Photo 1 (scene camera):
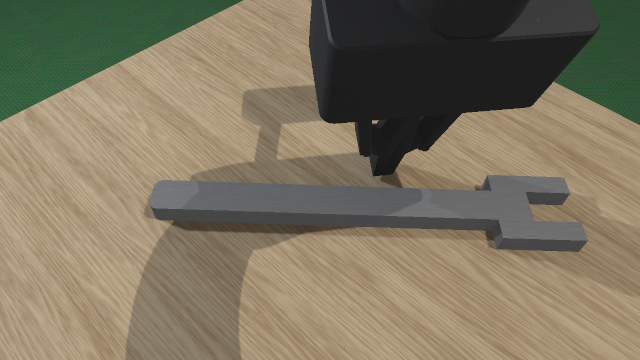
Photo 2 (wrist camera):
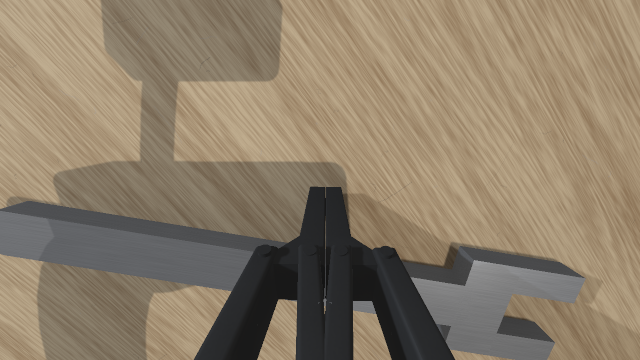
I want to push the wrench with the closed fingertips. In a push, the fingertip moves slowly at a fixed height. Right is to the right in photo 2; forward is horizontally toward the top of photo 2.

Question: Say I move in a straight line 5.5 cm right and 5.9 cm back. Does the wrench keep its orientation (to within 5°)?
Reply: No.

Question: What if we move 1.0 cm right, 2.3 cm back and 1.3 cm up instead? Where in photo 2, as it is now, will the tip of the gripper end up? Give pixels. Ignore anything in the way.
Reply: (347, 258)
